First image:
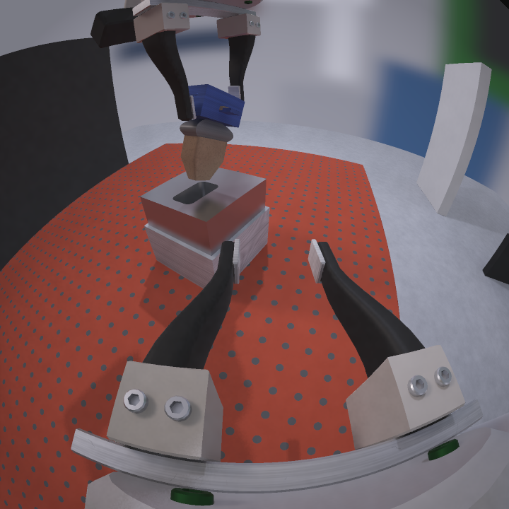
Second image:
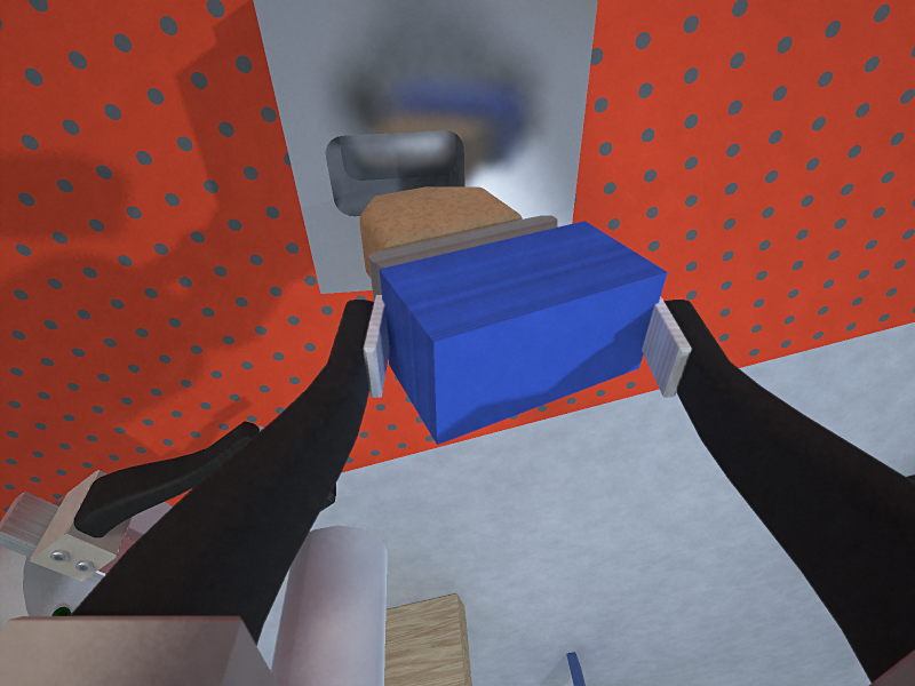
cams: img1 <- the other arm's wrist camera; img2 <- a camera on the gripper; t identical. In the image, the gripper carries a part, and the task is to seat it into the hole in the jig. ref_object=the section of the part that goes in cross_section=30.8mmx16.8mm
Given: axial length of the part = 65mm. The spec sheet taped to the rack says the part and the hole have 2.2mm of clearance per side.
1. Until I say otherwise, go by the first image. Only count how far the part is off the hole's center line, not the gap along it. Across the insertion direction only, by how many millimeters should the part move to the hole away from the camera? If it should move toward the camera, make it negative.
+2.6 mm

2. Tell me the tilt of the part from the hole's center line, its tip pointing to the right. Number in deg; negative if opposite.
-16

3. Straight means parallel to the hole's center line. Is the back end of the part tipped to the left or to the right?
right

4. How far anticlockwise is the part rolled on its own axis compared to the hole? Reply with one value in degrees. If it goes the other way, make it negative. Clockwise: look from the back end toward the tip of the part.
-2

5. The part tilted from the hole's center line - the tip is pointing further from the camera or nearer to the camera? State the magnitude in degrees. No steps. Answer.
nearer, 14°

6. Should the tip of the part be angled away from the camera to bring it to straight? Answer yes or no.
yes
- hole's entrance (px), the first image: (195, 191)
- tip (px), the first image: (199, 179)
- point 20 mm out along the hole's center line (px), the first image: (192, 167)
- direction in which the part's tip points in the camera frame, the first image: [-0.22, 0.87, 0.44]
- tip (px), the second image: (402, 207)
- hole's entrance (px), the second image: (397, 175)
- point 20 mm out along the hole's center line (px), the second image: (396, 205)
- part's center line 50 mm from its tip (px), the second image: (505, 309)
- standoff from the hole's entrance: 11.2 mm
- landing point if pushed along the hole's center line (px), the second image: (402, 191)
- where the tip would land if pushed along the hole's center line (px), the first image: (200, 192)

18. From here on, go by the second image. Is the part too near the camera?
No
